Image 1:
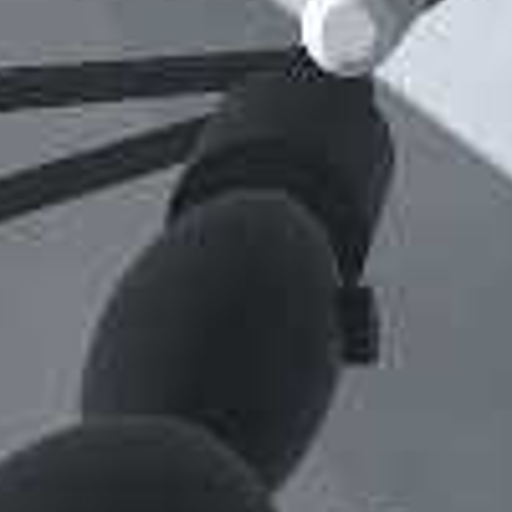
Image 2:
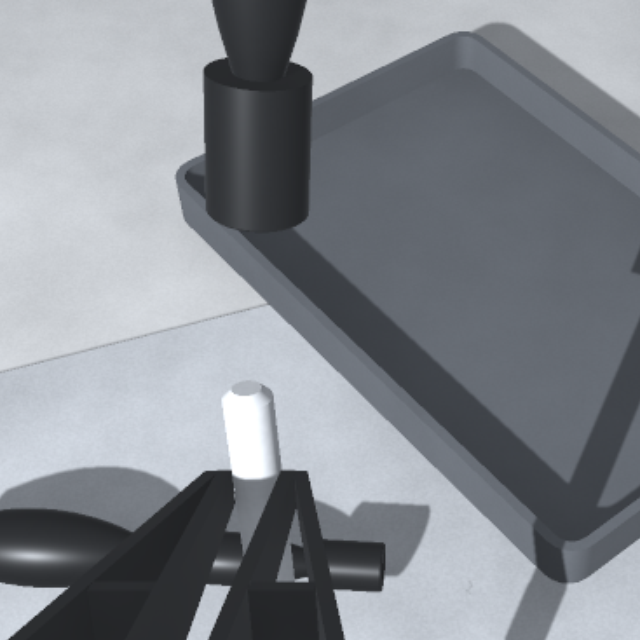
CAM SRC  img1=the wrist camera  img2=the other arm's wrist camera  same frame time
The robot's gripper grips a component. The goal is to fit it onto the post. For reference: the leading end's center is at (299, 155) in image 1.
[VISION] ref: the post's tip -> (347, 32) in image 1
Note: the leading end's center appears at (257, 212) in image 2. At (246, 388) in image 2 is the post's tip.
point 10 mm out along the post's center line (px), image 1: (326, 57)
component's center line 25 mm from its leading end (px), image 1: (243, 293)
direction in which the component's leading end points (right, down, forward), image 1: [-0.02, -0.36, 0.93]
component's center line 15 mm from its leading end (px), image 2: (258, 75)
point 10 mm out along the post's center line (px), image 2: (236, 312)
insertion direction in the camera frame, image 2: [0.00, 0.83, 0.55]
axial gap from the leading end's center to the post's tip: 22 mm
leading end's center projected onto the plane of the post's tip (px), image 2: (277, 389)
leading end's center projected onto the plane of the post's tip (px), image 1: (347, 91)
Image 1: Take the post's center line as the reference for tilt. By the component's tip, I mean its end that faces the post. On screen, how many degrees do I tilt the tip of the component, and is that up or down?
6.1°, down
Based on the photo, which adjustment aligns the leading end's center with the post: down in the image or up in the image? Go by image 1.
up
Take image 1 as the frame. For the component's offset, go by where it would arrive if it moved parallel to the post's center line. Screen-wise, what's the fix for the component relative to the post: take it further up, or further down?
Take it further up on the screen.
